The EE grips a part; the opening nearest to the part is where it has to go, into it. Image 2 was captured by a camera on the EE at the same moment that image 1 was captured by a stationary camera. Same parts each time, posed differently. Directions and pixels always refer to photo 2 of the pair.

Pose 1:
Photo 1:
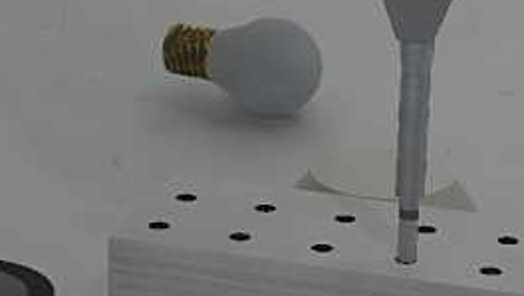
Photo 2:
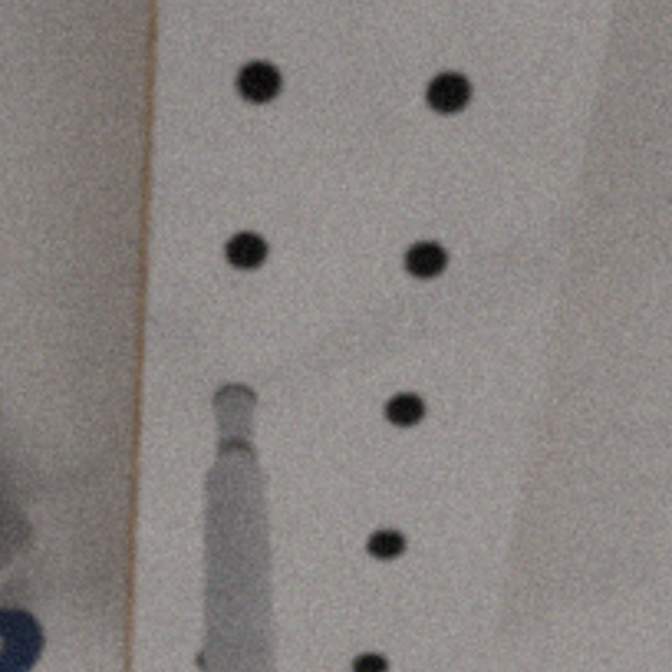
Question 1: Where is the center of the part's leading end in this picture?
(235, 403)

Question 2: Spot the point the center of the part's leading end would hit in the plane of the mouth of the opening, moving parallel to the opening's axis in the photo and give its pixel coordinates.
(235, 402)

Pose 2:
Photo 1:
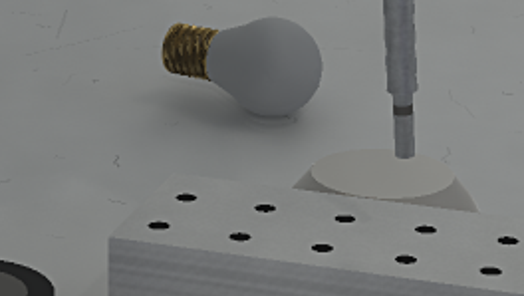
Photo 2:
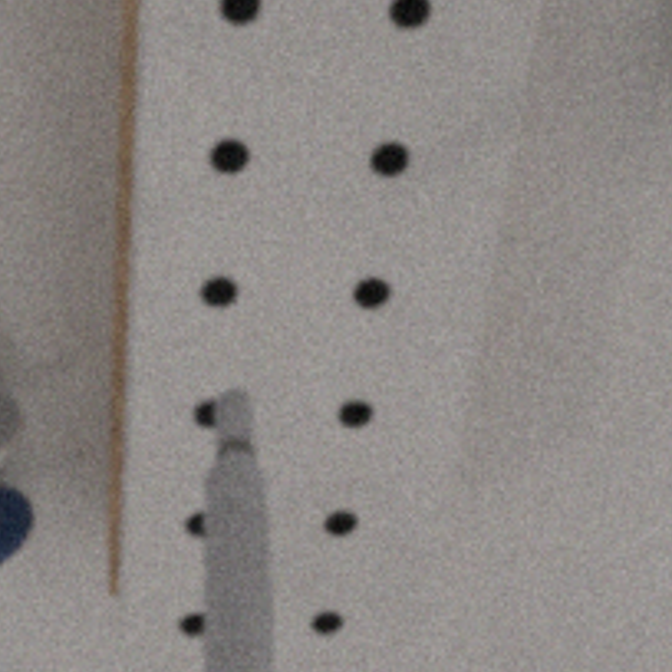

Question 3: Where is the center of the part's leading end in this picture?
(235, 403)

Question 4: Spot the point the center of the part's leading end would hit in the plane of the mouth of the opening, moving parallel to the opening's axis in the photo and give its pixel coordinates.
(218, 283)

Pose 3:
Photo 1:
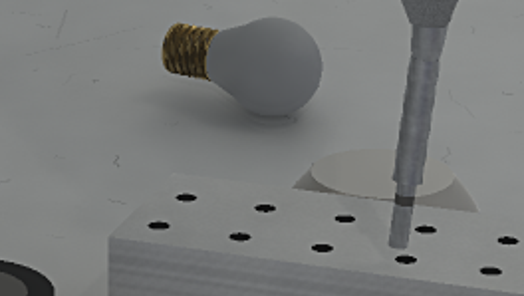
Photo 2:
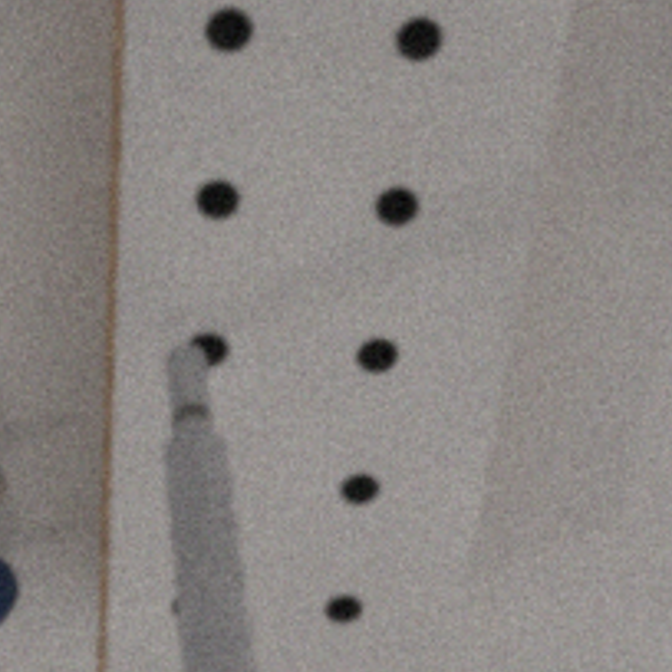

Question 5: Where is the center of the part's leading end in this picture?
(185, 359)

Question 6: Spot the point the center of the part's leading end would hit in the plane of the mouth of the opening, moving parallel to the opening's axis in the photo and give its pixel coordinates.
(185, 338)
